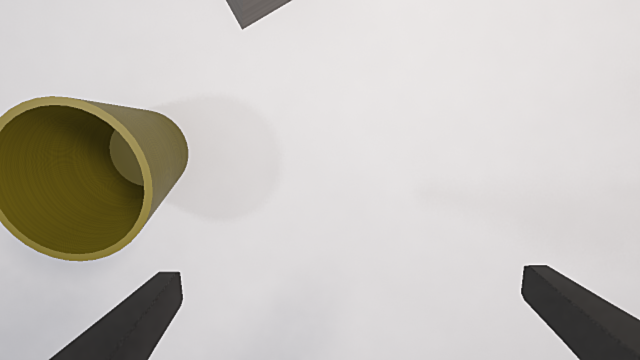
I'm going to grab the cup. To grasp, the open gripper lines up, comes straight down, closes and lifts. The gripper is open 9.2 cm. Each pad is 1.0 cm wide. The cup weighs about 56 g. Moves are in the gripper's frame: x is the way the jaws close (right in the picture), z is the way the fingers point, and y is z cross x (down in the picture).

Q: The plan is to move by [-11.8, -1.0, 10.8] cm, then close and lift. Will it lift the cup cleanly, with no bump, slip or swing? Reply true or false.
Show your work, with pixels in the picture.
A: Open fingertips: [26, 170] and [199, 167]
Their height above the table: 4.2 cm
Way in: clear.
The fingers overlap it by 4.1 cm from their tips.
Width at the pads: 7.2 cm
Once gripped, the pads press on it head-on.
Weight: about 56 g
Center of mass: [117, 163], 0.2 cm horizontally from the middle of where it's gripped
The pads can hold that.
Answer: true

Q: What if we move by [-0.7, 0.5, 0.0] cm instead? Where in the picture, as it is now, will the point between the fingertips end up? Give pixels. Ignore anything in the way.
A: [327, 299]
